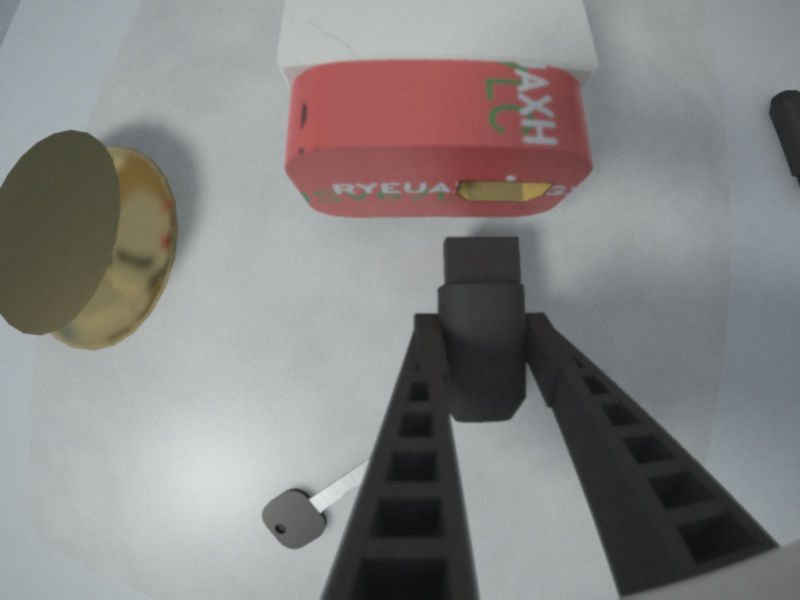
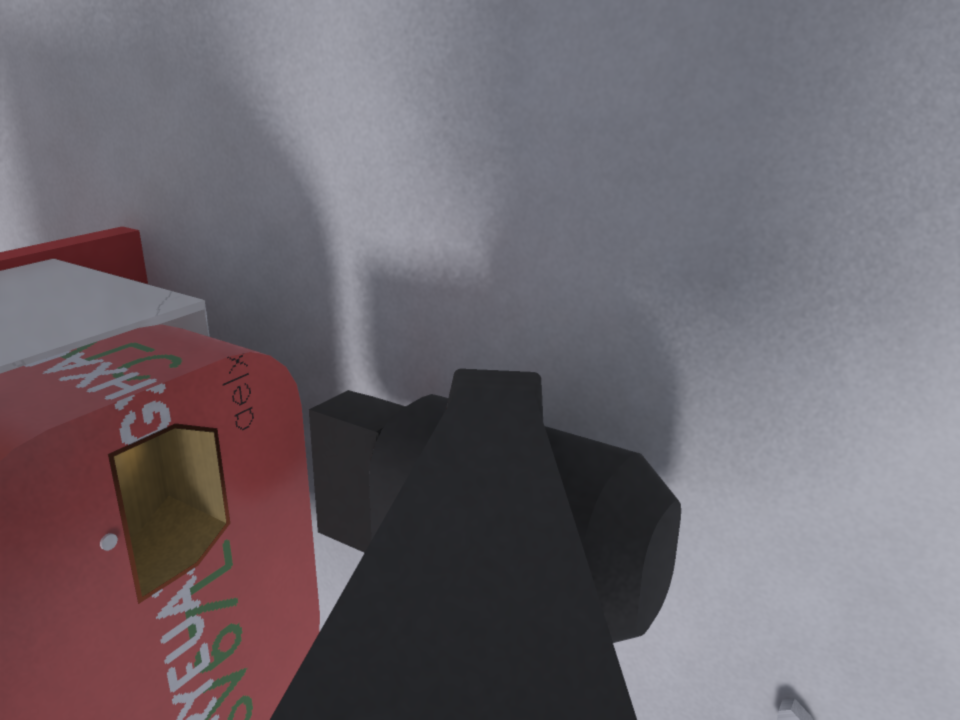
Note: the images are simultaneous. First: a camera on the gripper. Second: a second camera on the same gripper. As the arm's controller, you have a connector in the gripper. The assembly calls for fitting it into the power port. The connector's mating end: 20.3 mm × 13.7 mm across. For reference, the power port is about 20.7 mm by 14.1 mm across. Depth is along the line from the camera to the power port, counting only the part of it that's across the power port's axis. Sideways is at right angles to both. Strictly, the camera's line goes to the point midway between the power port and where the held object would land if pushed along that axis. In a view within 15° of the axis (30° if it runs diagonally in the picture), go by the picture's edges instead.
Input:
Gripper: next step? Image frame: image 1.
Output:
Move the connector 6.7 mm right and 23.6 mm closer to the camera. Then guide it straight in.
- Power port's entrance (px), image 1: (501, 192)
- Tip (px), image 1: (478, 241)
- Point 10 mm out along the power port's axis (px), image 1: (504, 232)
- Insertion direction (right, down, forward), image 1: [0.00, -1.00, 0.10]
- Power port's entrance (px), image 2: (176, 503)
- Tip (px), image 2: (344, 453)
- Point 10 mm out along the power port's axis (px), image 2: (228, 528)
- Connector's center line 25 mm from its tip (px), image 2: (483, 503)
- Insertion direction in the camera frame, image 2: [-0.84, -0.22, 0.49]
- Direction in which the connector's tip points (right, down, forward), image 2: [-0.84, -0.21, 0.50]
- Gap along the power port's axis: 6.8 mm
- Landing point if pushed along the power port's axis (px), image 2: (311, 441)
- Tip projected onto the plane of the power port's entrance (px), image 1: (477, 218)
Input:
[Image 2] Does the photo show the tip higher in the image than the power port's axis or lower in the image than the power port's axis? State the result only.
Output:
Higher
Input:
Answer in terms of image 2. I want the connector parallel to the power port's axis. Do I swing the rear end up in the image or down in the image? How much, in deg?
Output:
0°
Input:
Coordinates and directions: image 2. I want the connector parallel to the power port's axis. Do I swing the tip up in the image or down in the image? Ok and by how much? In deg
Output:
0°
